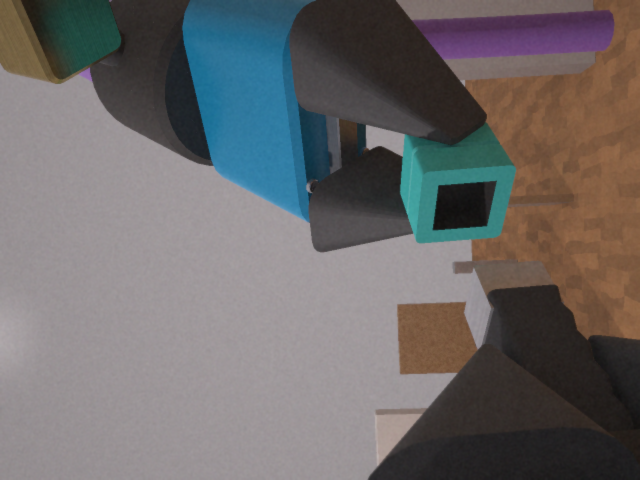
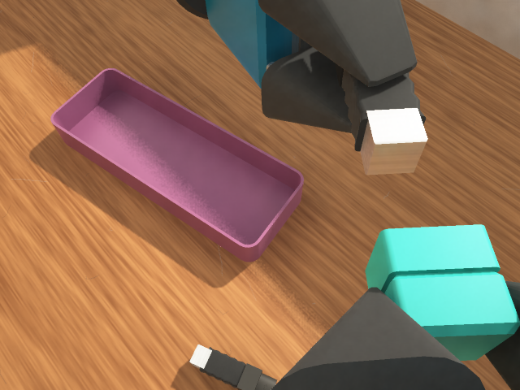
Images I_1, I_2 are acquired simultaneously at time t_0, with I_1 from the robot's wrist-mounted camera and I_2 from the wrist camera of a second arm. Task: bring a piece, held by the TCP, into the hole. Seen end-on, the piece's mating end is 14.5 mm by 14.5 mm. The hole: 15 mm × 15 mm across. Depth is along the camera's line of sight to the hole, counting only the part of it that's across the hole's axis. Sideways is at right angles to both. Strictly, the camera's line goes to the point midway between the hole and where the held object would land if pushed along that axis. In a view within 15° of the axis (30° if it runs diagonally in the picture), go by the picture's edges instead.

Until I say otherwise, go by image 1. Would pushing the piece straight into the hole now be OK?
Yes. It's lined up and straight, so push it straight in.
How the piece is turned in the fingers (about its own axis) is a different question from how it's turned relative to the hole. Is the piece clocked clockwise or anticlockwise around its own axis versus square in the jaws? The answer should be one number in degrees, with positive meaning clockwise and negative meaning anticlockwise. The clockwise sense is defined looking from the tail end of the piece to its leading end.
0
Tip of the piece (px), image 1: (500, 285)
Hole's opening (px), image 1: (463, 206)
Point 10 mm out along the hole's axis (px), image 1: (474, 230)
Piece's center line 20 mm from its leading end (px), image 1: (534, 359)
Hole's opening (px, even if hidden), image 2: (419, 250)
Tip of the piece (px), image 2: (395, 159)
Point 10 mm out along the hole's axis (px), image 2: (410, 216)
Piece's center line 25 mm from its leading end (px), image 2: (378, 97)
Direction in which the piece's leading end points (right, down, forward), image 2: [0.02, 0.83, -0.56]
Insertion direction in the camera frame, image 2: [0.02, 0.83, -0.56]
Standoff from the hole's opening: 29 mm
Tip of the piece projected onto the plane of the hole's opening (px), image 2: (419, 250)
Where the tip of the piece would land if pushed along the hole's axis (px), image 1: (463, 206)
